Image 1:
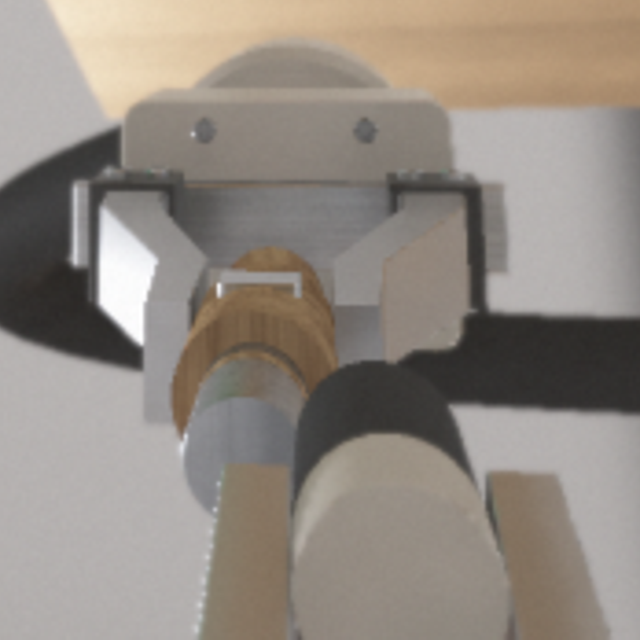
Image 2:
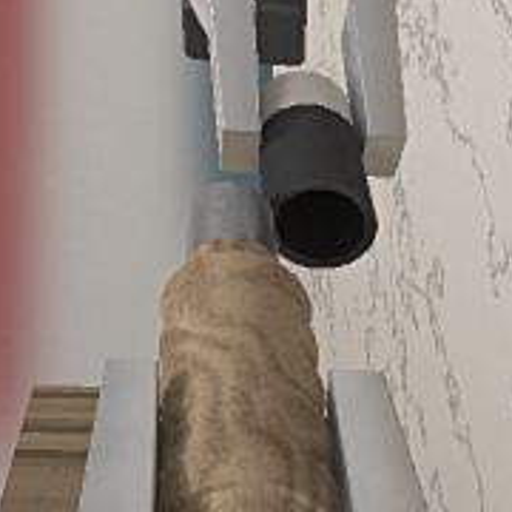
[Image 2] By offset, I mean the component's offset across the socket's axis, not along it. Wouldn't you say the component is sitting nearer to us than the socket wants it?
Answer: Yes

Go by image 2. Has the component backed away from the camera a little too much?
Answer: No

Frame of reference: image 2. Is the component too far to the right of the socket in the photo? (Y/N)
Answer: N

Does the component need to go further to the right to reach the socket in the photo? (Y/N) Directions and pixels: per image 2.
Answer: Y
